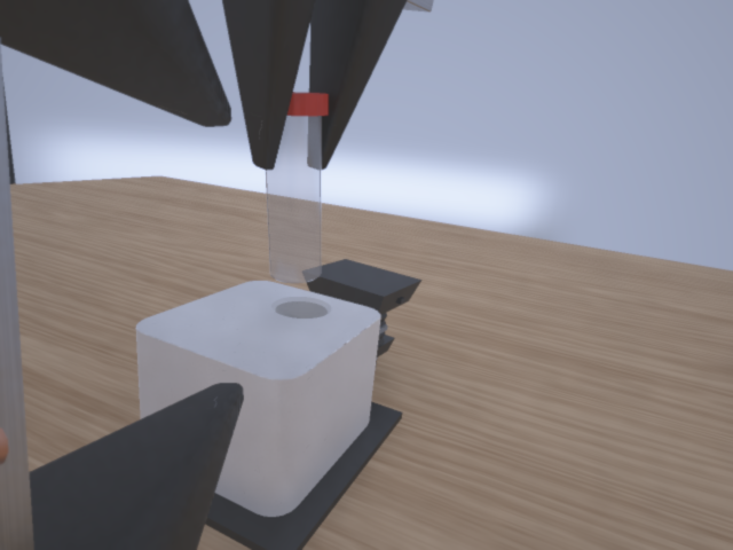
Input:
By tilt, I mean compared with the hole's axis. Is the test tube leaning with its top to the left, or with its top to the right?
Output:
Top to the left
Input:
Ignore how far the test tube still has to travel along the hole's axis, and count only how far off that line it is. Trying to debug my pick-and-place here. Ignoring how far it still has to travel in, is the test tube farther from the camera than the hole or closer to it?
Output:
Closer
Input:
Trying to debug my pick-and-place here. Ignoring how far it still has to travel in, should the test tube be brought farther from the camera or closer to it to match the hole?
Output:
Farther
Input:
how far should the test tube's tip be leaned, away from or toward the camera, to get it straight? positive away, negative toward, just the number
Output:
-5°
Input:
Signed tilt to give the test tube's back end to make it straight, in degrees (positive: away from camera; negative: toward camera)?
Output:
+5°
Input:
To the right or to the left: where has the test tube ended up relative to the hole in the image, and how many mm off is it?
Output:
To the left, 3.6 mm
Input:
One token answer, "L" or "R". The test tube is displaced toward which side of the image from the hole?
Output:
L
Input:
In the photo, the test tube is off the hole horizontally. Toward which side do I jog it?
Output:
The right side
